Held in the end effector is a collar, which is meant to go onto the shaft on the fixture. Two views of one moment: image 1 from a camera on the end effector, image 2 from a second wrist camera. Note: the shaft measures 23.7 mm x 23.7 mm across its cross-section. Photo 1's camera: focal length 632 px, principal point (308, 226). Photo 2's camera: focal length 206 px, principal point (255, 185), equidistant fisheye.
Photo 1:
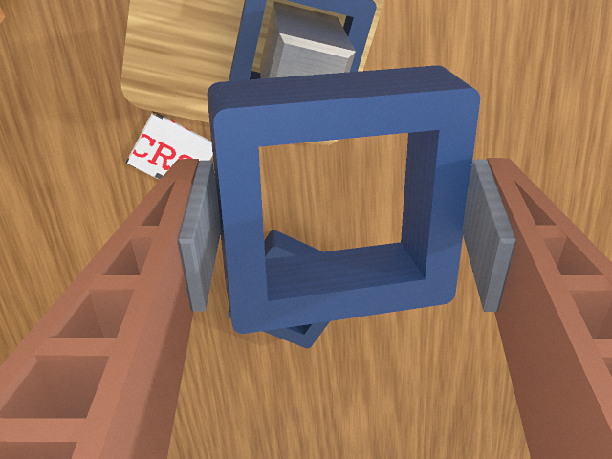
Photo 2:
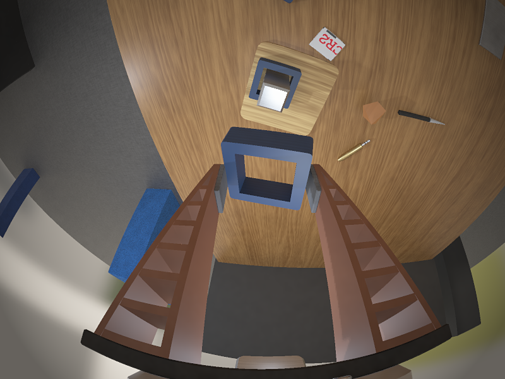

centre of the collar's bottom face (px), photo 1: (330, 184)
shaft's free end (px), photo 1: (308, 82)
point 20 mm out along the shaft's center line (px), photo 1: (314, 105)
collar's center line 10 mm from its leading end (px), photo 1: (343, 208)
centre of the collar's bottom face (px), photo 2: (269, 162)
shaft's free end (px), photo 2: (272, 98)
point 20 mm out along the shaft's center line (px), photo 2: (271, 108)
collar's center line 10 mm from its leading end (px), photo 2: (266, 174)
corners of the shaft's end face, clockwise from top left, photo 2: (264, 85), (287, 92), (280, 111), (259, 105)
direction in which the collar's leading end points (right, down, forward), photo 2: [0.24, -0.73, 0.64]
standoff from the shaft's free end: 78.5 mm
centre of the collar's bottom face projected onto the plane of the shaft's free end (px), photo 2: (274, 104)
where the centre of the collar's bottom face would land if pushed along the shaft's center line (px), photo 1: (301, 65)
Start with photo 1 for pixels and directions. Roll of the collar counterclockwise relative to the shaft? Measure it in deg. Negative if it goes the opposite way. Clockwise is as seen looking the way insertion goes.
15
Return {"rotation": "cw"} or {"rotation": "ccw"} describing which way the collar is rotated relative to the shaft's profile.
{"rotation": "ccw"}
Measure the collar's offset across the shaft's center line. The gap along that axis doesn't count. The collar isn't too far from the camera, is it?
No, it isn't.
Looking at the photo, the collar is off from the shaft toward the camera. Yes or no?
Yes
